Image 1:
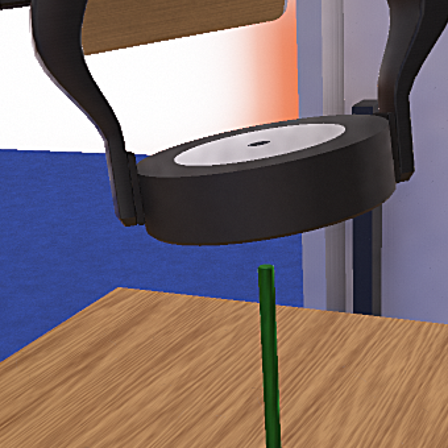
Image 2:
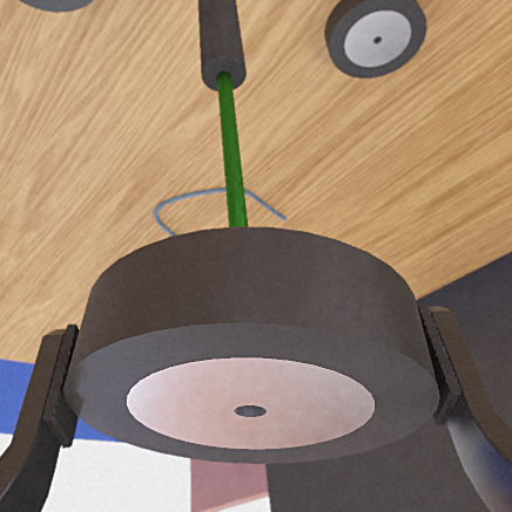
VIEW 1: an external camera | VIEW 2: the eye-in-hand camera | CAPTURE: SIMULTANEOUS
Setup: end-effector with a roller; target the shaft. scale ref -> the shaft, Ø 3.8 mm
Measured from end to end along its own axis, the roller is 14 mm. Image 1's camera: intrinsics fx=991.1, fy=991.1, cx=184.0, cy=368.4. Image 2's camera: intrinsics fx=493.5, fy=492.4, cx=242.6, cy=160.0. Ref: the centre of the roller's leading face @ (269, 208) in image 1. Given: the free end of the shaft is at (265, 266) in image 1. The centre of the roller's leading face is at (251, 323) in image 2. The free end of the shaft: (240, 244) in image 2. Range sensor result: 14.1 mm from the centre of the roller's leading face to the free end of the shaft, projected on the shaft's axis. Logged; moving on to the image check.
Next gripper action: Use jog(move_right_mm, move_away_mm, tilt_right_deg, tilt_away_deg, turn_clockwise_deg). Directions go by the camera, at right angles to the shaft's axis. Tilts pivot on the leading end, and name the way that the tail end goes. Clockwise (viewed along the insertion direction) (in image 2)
jog(-0.6, -2.8, 6, 4, 0)
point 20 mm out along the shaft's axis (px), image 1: (262, 179)
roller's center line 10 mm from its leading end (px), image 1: (262, 163)
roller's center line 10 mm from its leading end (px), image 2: (250, 382)
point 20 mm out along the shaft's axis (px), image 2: (250, 351)
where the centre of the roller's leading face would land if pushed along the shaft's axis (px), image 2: (243, 252)
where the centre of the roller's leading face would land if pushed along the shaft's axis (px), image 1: (271, 269)

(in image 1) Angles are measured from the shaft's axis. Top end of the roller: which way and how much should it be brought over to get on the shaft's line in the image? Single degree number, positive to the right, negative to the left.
7°

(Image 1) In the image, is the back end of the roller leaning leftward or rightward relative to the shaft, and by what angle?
Leftward, 7°
